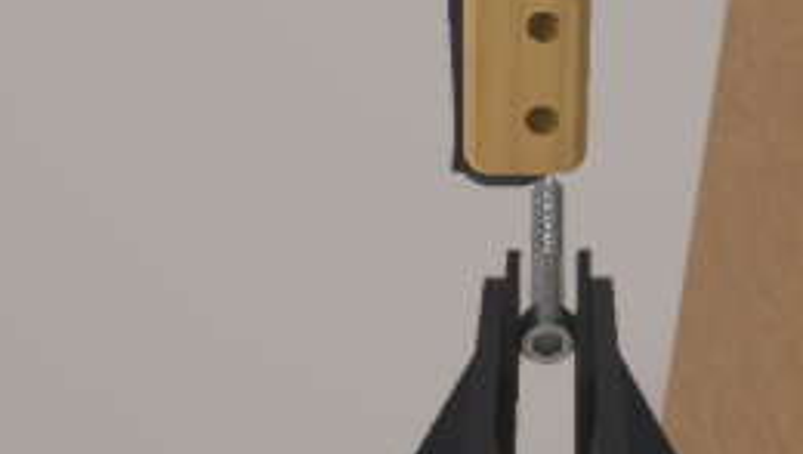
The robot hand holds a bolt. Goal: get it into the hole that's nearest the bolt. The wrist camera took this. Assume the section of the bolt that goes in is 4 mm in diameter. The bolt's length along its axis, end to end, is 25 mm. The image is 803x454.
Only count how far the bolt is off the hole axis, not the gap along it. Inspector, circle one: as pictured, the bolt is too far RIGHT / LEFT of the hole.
Right
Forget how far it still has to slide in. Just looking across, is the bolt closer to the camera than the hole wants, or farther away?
farther away
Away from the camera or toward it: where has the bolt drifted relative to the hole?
Away from it
